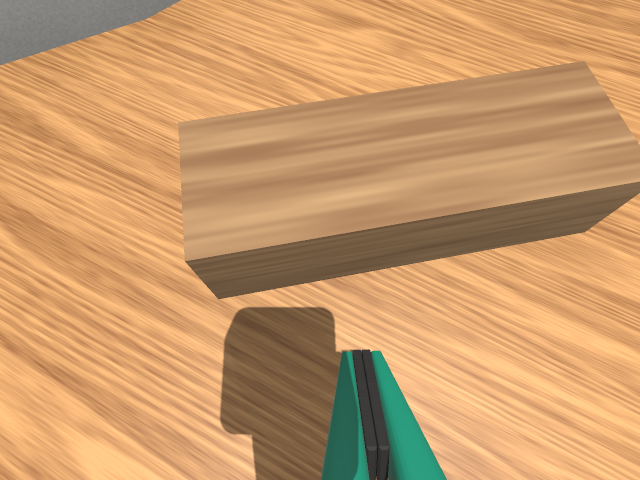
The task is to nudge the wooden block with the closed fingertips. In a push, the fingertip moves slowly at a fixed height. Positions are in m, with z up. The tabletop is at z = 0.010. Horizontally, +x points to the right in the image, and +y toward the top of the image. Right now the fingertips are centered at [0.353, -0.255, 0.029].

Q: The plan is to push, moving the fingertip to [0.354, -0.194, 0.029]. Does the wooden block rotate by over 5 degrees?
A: Yes
